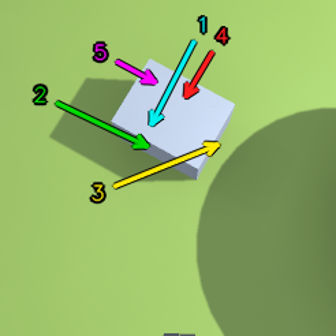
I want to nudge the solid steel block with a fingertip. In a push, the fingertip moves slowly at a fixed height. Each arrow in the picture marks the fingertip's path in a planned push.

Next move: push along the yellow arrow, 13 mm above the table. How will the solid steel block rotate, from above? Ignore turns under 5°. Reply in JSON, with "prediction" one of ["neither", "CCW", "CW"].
{"prediction": "CCW"}
